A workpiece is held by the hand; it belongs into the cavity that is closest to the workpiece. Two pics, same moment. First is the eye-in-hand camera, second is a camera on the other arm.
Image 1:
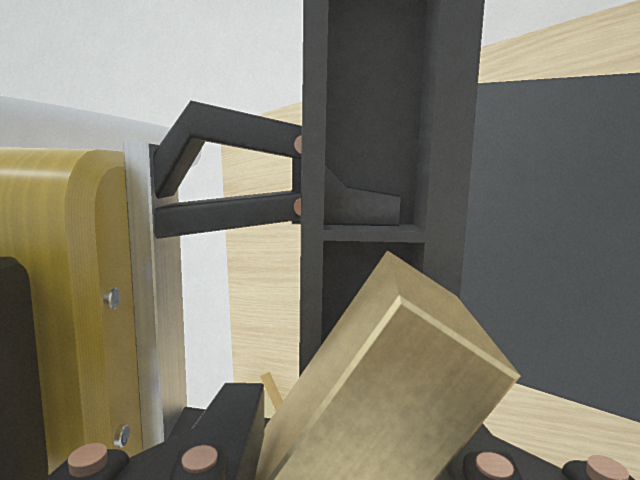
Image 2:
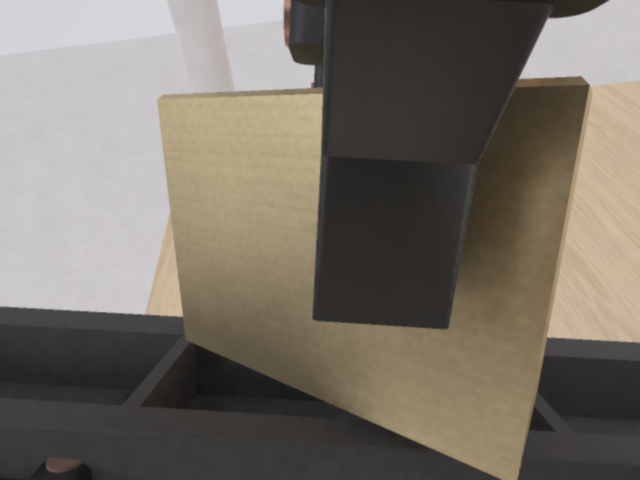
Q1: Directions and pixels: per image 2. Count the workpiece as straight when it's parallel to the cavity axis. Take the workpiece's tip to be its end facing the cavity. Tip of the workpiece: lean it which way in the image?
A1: Left
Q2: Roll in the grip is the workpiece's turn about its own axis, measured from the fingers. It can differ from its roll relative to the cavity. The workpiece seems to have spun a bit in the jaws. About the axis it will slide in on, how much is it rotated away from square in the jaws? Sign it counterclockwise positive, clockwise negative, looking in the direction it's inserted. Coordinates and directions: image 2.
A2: -32°
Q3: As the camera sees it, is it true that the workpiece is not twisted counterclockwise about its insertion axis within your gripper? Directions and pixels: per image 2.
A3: Yes
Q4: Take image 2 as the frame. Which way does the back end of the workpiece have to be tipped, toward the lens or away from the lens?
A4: Away from the lens
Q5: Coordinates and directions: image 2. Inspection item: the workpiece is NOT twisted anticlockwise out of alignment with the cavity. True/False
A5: True
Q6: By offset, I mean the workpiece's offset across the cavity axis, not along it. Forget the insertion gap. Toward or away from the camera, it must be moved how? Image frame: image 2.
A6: Away from the camera
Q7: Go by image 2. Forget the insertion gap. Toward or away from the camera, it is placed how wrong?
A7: Too much toward the camera
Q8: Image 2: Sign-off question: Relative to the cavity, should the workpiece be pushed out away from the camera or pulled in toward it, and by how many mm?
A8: Out away from the camera, 3.3 mm
